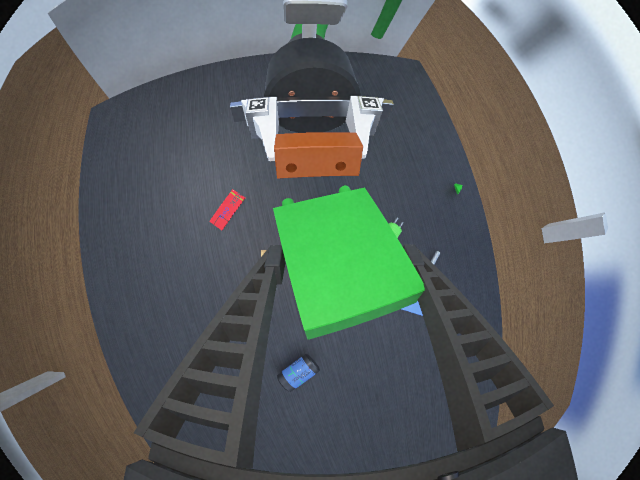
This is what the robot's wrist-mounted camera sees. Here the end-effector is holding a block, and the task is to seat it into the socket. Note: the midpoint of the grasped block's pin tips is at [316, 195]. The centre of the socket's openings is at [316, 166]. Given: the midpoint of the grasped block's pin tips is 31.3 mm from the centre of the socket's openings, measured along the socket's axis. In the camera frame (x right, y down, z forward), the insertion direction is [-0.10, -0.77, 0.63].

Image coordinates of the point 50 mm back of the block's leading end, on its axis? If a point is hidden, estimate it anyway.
[347, 268]
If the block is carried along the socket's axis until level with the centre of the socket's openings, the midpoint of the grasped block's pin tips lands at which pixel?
[312, 165]
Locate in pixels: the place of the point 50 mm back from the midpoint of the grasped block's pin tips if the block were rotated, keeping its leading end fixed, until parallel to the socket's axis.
[326, 271]
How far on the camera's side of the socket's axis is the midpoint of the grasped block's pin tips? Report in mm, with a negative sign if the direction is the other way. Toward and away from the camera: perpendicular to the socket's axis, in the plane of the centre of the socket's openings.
+1.4
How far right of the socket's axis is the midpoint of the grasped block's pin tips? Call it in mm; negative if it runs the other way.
-2.5
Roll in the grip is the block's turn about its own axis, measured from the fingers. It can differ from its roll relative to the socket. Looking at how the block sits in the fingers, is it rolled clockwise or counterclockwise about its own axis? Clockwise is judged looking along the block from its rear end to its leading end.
Counterclockwise
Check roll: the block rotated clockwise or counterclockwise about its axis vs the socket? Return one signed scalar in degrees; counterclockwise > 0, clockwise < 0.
+4
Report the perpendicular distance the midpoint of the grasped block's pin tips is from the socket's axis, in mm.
2.9 mm
